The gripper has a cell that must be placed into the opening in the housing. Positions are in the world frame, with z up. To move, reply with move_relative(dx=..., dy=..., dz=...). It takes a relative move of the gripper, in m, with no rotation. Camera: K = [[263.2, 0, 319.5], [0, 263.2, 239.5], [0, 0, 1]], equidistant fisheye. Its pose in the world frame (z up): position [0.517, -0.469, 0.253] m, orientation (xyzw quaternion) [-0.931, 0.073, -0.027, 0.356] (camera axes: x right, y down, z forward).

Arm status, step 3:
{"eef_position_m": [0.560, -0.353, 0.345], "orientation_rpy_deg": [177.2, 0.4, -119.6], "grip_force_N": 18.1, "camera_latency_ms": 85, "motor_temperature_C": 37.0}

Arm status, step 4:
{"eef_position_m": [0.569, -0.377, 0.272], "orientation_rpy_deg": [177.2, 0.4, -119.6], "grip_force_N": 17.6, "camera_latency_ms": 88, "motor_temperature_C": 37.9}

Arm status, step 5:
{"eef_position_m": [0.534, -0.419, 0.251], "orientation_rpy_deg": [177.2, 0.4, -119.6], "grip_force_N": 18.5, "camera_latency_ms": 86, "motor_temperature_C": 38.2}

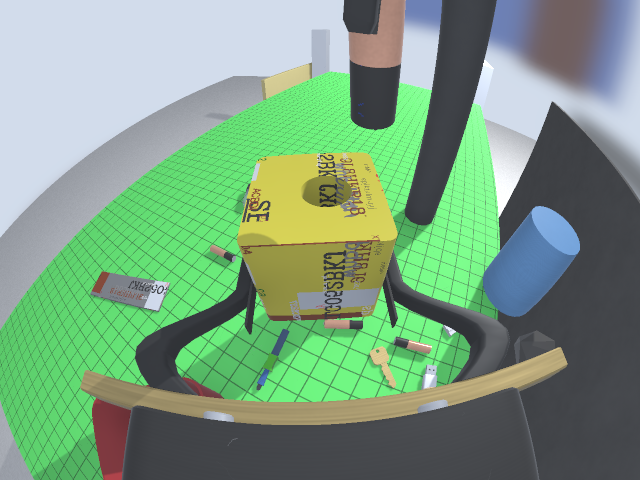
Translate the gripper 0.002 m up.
move_relative(dx=0.000, dy=0.000, dz=0.002)

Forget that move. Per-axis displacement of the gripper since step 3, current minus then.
[-0.026, -0.066, -0.094]

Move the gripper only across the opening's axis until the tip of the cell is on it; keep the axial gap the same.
move_relative(dx=-0.012, dy=-0.005, dz=0.000)
